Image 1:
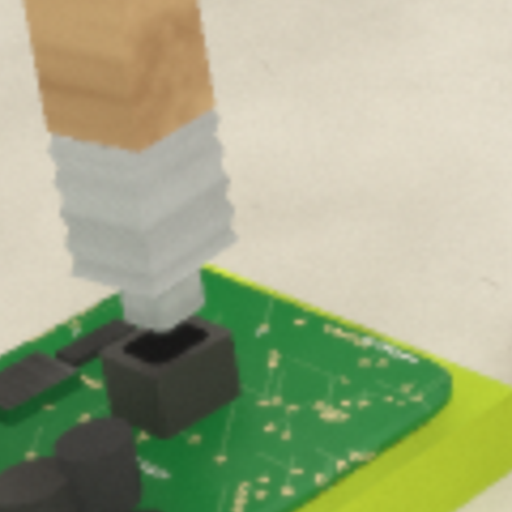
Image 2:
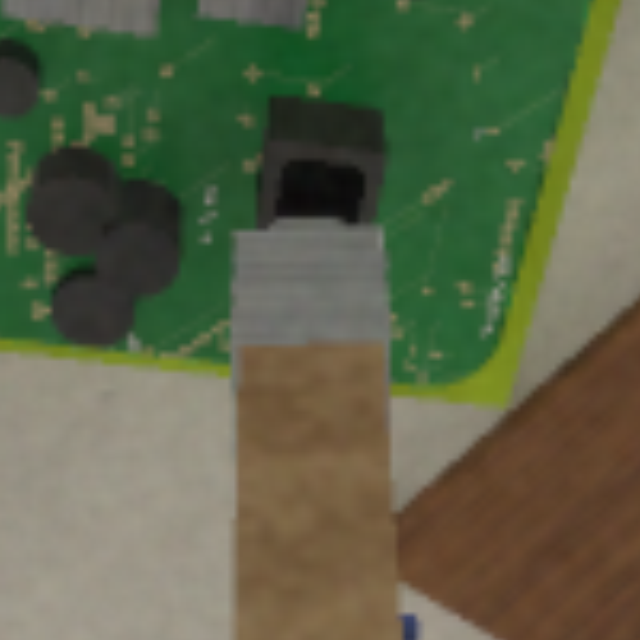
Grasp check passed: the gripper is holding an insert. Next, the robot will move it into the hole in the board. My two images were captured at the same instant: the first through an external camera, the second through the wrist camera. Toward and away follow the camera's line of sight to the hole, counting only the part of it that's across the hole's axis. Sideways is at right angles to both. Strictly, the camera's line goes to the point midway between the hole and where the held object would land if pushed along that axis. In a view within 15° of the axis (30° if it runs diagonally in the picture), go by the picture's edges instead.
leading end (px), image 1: (165, 312)
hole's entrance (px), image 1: (165, 341)
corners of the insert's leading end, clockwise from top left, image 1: (120, 322), (165, 291), (209, 302), (164, 333)
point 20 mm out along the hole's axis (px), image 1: (133, 154)
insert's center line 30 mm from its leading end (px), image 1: (115, 24)
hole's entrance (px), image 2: (319, 199)
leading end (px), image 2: (308, 249)
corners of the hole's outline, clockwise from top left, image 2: (283, 156), (369, 167), (354, 240), (271, 230)
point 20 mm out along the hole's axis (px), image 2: (324, 354)
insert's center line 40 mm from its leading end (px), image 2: (315, 615)
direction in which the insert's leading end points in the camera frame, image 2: [-0.02, -0.71, 0.70]
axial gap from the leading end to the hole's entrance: 4.1 mm
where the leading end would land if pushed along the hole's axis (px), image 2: (307, 219)
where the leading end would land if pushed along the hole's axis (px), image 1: (172, 350)
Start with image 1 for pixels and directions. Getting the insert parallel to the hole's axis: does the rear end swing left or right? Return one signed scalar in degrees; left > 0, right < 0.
0.0
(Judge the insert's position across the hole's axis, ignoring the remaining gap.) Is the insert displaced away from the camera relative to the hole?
No
